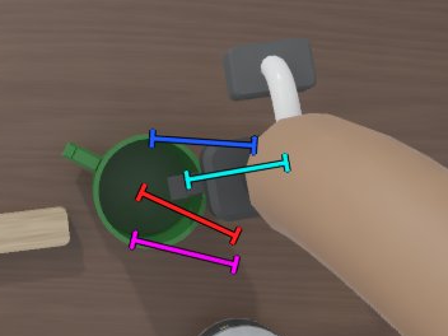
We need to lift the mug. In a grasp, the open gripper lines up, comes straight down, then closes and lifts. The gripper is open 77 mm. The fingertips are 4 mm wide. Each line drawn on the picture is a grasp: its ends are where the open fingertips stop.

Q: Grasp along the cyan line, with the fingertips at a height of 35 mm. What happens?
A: It's held firmly, and lifts cleanly.
